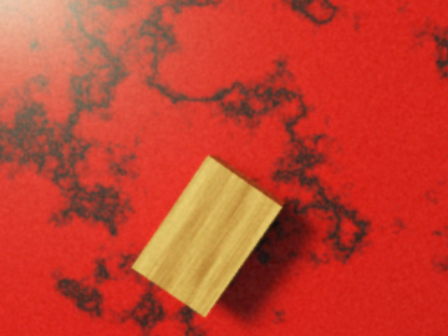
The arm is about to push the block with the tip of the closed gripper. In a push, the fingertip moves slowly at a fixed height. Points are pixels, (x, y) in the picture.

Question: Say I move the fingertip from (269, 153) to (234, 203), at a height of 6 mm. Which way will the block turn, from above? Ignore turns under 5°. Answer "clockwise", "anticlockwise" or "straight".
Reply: straight
